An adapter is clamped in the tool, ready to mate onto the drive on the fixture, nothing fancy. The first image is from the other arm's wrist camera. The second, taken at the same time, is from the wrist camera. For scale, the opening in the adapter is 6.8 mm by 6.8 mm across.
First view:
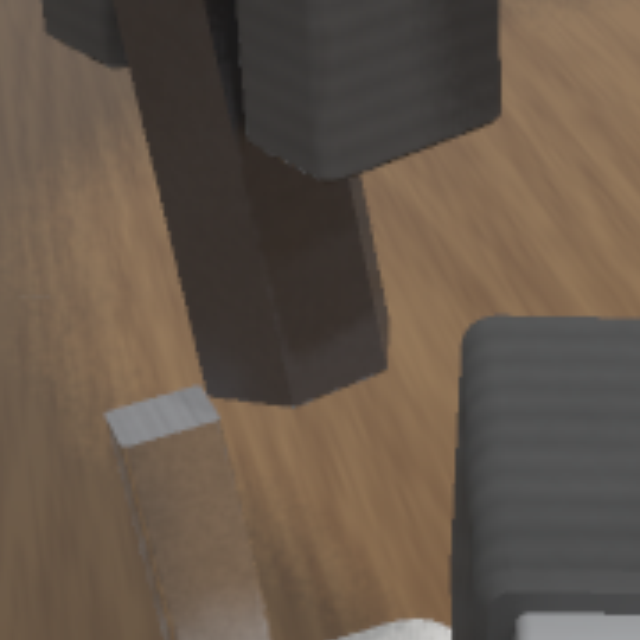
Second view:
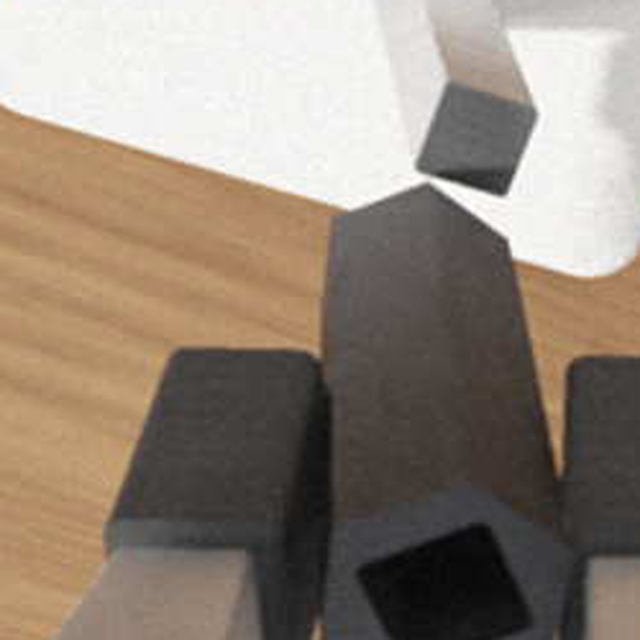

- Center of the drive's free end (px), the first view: [161, 415]
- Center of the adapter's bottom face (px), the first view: [300, 362]
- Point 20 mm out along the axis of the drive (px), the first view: [84, 111]
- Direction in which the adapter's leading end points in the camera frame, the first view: [0.18, 0.86, 0.48]
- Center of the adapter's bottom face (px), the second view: [414, 272]
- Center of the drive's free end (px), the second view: [477, 141]
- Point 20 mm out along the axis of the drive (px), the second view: [524, 287]
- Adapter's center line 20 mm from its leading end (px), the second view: [429, 429]
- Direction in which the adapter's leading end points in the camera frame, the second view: [-0.12, -0.52, 0.84]
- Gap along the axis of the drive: 1.3 mm
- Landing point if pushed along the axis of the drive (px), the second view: [412, 263]
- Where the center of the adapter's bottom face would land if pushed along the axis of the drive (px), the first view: [304, 380]
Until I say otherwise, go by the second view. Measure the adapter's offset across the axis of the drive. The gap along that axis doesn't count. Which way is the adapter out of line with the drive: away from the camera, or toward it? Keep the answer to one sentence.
It is out of line away from the camera.
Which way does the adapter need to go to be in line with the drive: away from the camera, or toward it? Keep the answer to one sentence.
It needs to go toward the camera.
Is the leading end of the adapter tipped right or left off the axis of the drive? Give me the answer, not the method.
Right
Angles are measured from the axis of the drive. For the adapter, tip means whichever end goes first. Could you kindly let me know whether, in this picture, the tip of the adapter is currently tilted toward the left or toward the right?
The tip is tilted toward the right.
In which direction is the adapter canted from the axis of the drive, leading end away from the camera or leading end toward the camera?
Away
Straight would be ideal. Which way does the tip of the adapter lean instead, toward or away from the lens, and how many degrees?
Away from the lens, 2.0°
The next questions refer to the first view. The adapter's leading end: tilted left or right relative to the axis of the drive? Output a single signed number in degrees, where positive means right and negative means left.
-0.3
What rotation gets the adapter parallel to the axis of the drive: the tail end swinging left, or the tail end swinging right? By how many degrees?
Left, 0.3°
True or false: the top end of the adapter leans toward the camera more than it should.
True
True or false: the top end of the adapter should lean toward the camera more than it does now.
False
